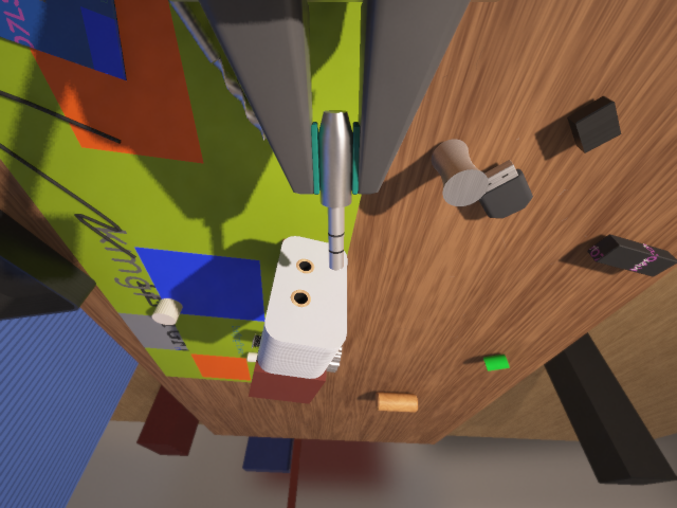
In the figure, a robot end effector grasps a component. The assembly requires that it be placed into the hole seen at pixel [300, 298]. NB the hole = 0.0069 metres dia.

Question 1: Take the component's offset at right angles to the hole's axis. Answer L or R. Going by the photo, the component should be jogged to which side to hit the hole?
L
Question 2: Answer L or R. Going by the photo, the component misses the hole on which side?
R
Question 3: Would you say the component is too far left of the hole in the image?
No
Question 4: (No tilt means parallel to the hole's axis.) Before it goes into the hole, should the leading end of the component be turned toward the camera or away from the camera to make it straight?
away
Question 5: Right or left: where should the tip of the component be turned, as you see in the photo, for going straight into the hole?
left
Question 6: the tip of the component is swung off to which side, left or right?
right
